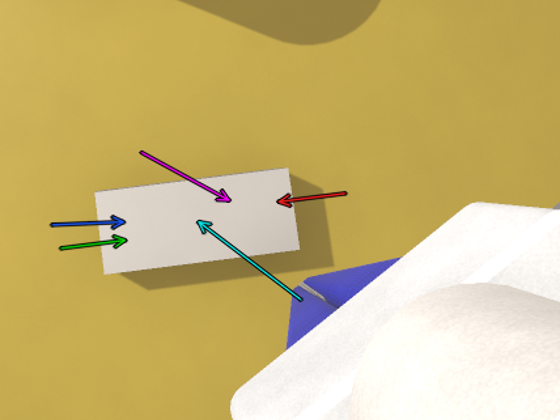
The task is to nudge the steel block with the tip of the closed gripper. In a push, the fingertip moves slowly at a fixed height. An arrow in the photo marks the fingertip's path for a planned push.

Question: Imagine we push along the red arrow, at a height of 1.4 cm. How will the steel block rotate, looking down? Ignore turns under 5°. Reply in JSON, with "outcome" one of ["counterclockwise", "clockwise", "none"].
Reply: {"outcome": "none"}
